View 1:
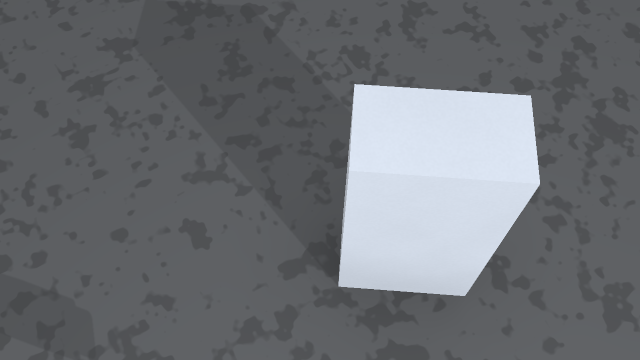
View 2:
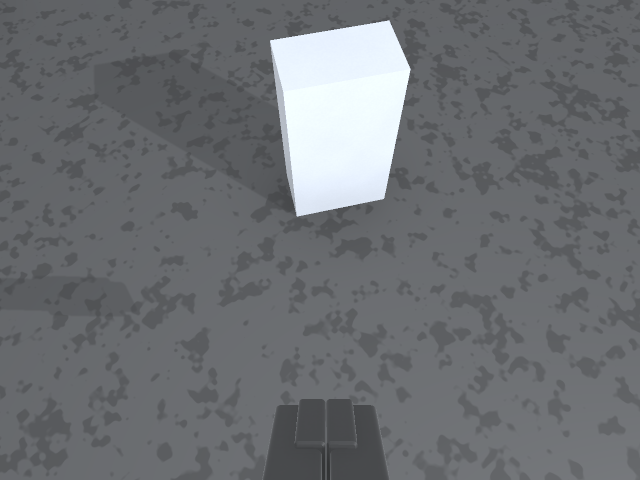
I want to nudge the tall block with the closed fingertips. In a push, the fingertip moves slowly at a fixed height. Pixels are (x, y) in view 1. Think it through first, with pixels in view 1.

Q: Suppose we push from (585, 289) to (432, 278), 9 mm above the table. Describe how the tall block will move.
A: Center of mass: (418, 207)
Looking along the push, its line passes 10 mm left of the center of mass.
Pushing on the left turns it clockwise.
Answer: It slides, and turns clockwise by about 30° (seen from above).
